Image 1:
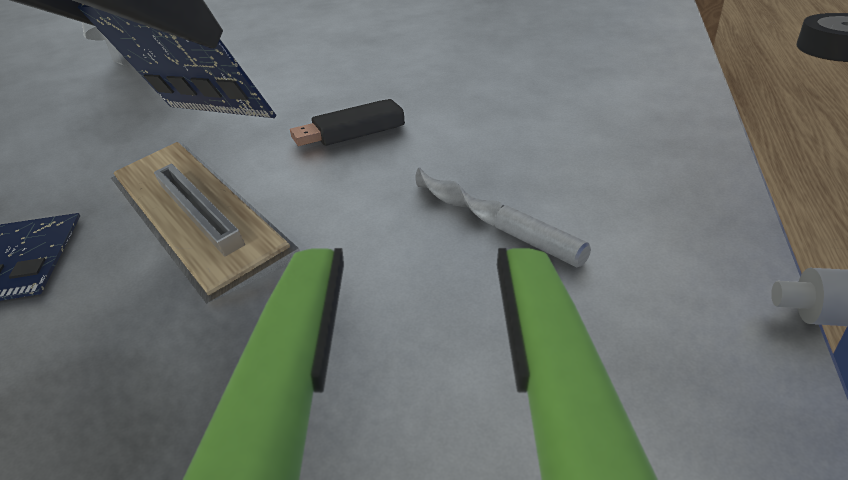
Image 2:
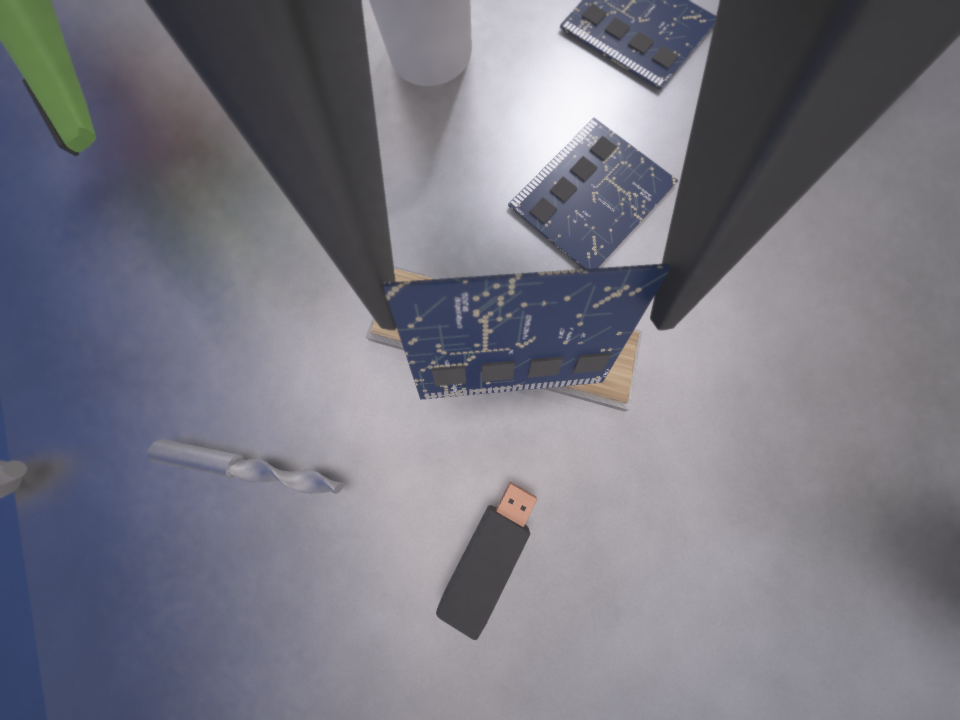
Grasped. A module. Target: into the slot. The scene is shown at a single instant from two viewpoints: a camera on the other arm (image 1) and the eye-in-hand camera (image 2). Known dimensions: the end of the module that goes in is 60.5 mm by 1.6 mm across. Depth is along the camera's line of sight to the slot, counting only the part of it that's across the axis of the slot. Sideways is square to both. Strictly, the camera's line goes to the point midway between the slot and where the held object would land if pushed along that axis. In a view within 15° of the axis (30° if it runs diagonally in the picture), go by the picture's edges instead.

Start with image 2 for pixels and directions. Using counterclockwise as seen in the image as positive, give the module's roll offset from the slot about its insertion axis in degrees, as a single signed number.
22
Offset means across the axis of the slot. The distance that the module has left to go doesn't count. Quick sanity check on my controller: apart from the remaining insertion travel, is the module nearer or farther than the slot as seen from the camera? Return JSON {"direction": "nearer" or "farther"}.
{"direction": "nearer"}
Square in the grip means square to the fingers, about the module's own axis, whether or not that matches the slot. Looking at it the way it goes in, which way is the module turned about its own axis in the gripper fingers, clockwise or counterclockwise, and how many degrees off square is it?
6° counterclockwise
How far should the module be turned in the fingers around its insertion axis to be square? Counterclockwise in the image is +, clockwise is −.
-6°
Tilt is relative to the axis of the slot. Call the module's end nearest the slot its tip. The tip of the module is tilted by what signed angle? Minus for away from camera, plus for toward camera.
+17°
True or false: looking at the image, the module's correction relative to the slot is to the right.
False
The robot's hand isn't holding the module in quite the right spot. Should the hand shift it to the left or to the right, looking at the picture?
It should shift it to the left.
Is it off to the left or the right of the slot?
right
